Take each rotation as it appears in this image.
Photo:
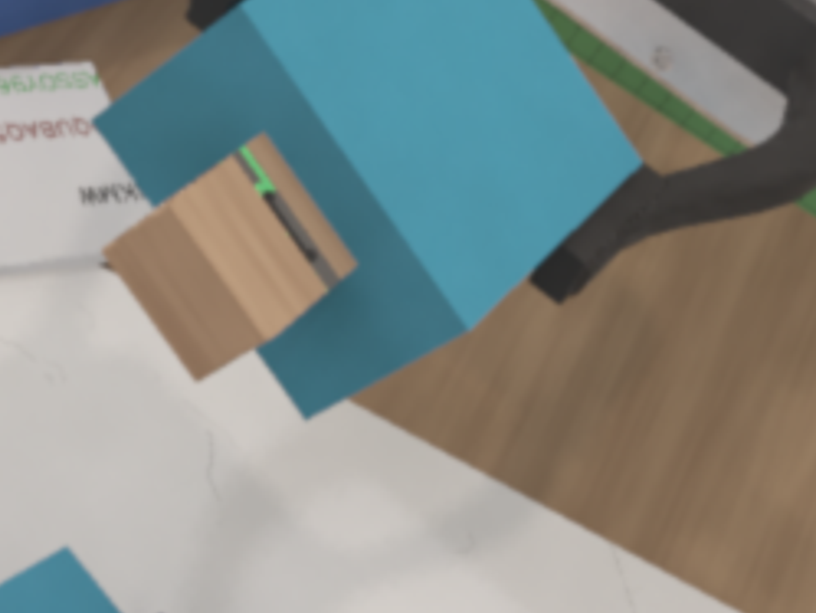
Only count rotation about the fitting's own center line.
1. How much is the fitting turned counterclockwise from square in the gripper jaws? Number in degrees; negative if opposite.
-22.2
